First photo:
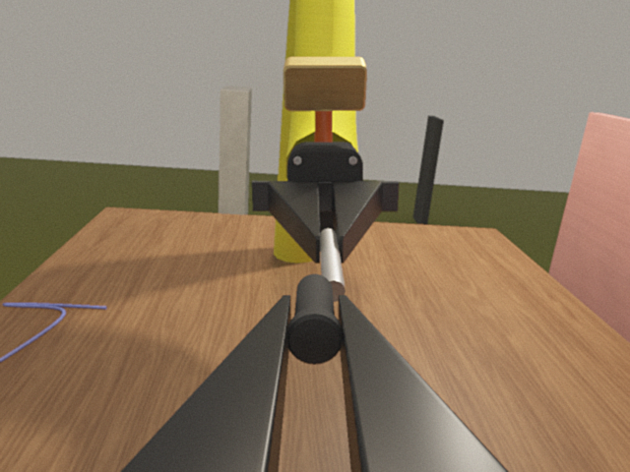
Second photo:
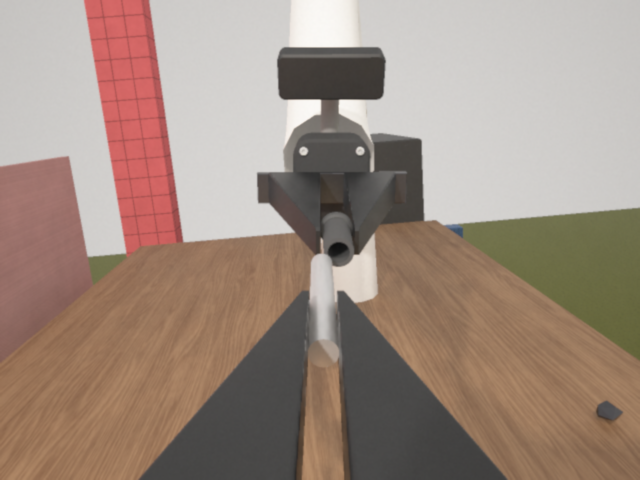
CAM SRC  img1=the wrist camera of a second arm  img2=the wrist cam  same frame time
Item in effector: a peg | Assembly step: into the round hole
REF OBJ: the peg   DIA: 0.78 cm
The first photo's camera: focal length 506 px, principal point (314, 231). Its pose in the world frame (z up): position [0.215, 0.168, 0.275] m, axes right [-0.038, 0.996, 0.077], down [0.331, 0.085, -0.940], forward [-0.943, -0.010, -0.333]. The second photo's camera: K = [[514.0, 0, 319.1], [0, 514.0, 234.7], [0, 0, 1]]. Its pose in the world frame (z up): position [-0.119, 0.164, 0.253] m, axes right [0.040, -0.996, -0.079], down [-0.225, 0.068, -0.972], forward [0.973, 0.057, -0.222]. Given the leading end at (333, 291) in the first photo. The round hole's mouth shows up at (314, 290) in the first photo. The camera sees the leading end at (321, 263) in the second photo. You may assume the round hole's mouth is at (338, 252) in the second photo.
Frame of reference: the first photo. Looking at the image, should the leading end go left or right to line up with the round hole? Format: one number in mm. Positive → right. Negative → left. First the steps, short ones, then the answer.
Leading end at (333, 291), round hole at (314, 290)
Gap along the axis ≈ 5.6 mm
Pushed straight in, it lands at (334, 297)
Its miss has a component of 19.5 px right
Scale that way ≈ 3.09 px/mm
Offset = 19.5 / 3.09 = 6.3 mm
Answer: -6.3

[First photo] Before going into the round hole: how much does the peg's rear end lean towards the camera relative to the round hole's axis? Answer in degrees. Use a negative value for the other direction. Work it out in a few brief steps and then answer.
Leading end at (333, 291)
50 mm back along its center line: (328, 246)
If it were straight, that would be at (329, 246)
The difference has a component of 0.0 px towards the camera
At about 2.22 px/mm, that's 0.0 / 2.22 = 0.0 mm
Its rear end leans asin(0.0 / 50) = 0° that way
Answer: 0

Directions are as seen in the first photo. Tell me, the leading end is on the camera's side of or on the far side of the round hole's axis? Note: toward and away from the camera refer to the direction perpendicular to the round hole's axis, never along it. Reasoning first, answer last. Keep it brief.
The first photo: leading end at (333, 291), round hole at (314, 290)
The second photo: leading end at (321, 263), round hole at (338, 252)
Let g be the gap along the axis, d the offset away from the first photo's camera, and s the offset to the right in the first photo
s ≈ 6.3 mm
In the first photo it looks -0.2 mm out along the axis: 0.38 g - 0.92 d + 0.05 s = -0.2
In the second photo it looks 3.5 mm out along the axis: 0.32 g + 0.94 d - 0.15 s = 3.5
Solving: g = 5.5 mm, d = 2.8 mm
Answer: Far side
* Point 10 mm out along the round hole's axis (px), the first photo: (314, 279)
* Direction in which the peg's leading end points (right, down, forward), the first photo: [0.00, 0.27, -0.96]
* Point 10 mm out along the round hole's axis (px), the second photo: (339, 261)
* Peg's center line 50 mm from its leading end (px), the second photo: (322, 326)
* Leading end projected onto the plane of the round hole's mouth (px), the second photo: (321, 258)

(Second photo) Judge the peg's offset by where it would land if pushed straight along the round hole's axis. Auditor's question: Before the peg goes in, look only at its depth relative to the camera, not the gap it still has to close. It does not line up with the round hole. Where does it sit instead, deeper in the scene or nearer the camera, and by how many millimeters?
Deeper in the scene, 2.1 mm
